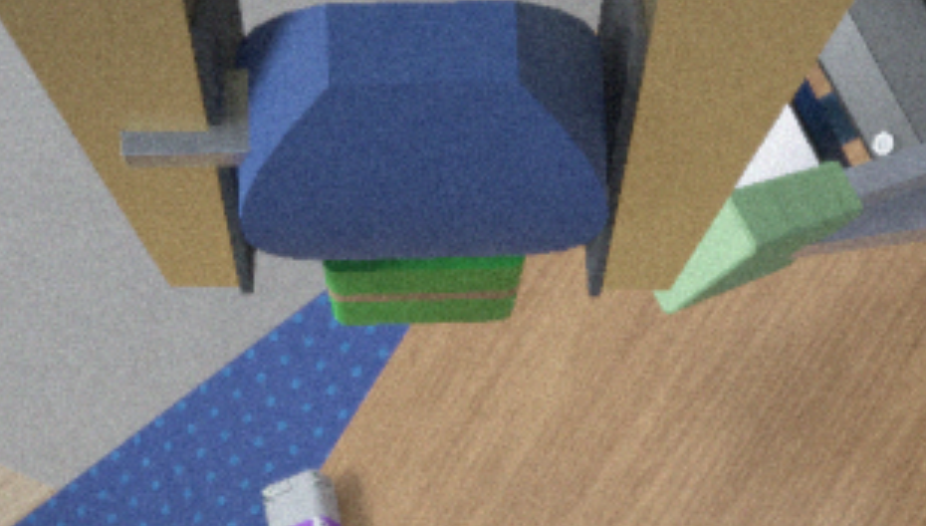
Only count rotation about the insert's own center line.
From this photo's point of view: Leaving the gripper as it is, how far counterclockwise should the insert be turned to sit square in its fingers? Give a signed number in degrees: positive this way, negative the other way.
-2
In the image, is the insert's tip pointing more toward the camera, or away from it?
away
